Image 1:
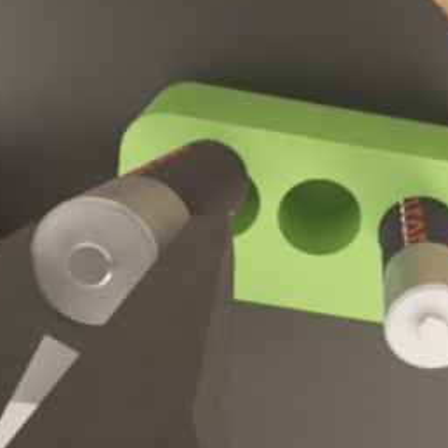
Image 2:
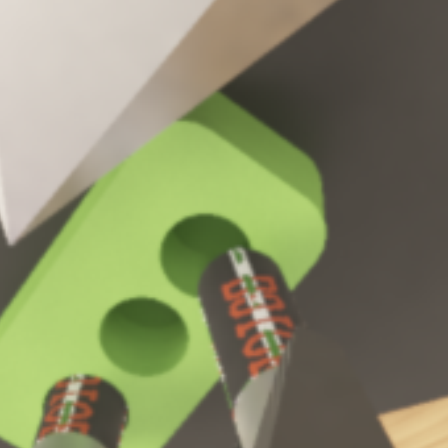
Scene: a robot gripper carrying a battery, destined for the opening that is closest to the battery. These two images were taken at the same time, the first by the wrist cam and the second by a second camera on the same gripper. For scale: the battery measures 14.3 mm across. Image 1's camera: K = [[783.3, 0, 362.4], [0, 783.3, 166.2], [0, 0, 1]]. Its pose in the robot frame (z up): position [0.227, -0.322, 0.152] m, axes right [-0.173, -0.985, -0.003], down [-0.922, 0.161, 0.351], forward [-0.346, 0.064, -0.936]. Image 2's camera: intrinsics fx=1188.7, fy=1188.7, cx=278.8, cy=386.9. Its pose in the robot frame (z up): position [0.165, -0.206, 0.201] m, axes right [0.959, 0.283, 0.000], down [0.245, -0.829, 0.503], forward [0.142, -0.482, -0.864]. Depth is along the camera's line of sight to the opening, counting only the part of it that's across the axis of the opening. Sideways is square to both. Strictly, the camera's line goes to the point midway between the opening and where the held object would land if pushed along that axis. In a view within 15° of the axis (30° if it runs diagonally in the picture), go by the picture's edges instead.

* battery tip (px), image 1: [208, 180]
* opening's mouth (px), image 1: [217, 200]
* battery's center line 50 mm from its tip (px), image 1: [93, 262]
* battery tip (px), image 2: [240, 287]
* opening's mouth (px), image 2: [206, 257]
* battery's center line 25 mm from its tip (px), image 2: [270, 367]
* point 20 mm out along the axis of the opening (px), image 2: [199, 311]
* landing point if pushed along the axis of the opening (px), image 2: [241, 272]
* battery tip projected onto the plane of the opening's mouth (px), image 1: [214, 167]
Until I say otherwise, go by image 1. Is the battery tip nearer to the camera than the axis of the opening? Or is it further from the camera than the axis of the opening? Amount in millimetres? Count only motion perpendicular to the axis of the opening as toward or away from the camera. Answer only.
nearer, 6 mm
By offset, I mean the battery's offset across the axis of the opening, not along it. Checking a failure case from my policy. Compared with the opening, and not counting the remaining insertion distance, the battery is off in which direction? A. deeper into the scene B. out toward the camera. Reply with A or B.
B
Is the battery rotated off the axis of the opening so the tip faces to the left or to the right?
right
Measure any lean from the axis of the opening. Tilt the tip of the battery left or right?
Left
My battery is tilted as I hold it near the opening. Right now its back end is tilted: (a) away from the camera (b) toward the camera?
b
